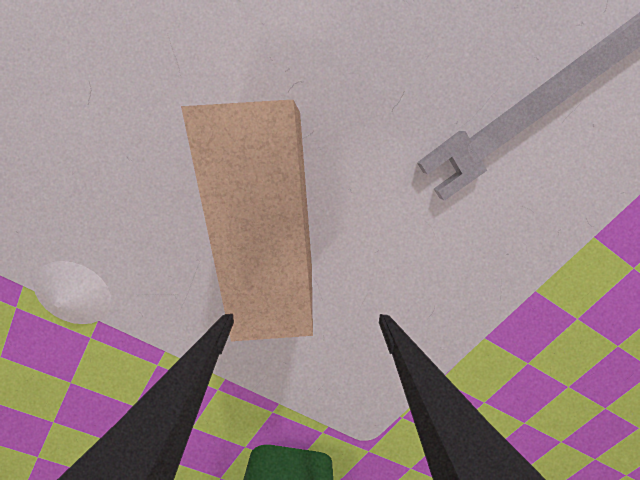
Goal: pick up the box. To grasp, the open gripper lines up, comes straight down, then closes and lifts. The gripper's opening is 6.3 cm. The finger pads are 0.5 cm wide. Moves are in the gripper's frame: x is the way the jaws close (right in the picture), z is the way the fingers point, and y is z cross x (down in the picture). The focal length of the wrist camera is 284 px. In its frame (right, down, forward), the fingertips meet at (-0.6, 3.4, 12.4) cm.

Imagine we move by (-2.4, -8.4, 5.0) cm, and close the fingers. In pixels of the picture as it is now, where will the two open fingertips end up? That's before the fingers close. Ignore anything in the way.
(195, 108) and (325, 112)

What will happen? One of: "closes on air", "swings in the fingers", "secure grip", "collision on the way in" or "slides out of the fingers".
secure grip

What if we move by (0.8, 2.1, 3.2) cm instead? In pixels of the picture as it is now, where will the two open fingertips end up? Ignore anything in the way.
(264, 314) and (375, 315)

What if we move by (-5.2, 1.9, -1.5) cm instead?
(94, 381) and (255, 380)

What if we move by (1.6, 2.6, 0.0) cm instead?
(272, 363) and (406, 363)

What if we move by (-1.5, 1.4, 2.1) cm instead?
(216, 315) and (337, 315)

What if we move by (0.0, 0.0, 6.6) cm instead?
(259, 255) and (356, 256)

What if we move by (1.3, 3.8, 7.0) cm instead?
(281, 302) and (369, 302)

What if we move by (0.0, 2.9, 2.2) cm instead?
(248, 337) and (364, 337)

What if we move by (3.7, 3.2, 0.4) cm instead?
(318, 369) and (444, 368)
